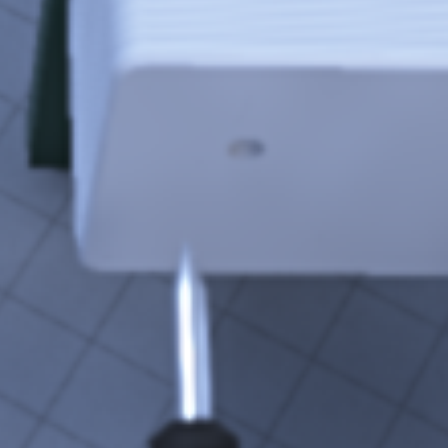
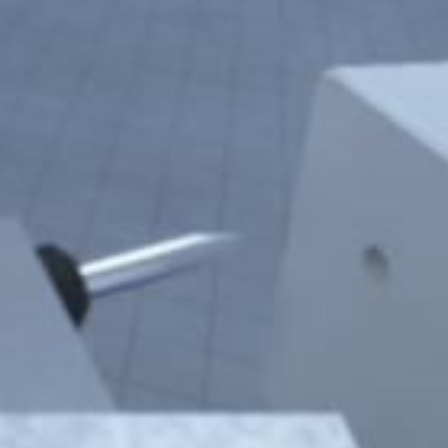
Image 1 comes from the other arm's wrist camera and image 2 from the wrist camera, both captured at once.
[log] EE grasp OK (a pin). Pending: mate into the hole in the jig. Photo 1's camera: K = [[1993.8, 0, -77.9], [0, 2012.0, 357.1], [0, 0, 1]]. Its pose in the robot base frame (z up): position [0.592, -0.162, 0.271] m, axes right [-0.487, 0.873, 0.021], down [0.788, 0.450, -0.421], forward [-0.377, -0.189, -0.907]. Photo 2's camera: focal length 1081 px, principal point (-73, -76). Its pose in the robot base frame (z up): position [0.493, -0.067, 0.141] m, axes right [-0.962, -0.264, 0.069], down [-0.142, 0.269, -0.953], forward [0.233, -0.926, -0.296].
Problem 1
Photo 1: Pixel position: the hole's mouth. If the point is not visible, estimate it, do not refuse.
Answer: (245, 149)
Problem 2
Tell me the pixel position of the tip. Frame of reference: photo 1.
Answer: (186, 242)
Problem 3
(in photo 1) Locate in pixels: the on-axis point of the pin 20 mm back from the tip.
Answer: (192, 415)
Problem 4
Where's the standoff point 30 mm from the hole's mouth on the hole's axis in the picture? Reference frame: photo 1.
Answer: (263, 386)
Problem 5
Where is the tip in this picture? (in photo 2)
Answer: (245, 237)
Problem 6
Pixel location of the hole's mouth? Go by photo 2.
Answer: (375, 266)
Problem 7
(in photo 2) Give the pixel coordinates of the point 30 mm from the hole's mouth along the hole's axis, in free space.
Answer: (132, 290)
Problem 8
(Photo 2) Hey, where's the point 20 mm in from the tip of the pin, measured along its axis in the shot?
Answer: (86, 281)
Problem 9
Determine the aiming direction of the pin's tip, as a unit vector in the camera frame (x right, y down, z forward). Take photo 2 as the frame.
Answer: [0.96, -0.20, 0.19]
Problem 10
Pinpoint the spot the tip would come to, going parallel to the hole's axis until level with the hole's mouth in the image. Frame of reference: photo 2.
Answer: (336, 229)
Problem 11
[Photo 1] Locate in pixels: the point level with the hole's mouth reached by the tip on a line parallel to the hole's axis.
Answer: (180, 148)
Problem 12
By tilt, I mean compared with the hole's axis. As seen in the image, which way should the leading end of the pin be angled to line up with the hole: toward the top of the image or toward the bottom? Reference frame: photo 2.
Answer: bottom
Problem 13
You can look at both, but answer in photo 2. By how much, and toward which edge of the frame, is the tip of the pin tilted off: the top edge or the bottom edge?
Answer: 10° toward the top edge
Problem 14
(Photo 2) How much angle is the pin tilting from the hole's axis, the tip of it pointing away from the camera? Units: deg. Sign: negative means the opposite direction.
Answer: -6
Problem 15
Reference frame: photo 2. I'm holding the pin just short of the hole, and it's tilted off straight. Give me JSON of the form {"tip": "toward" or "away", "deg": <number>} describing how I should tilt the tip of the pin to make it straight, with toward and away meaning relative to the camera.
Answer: {"tip": "away", "deg": 6}
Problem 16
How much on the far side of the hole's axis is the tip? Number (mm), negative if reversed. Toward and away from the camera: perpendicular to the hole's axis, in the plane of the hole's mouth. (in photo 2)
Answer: 6.0
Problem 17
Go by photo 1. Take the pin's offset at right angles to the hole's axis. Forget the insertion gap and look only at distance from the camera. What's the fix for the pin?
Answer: Move it away from the camera.
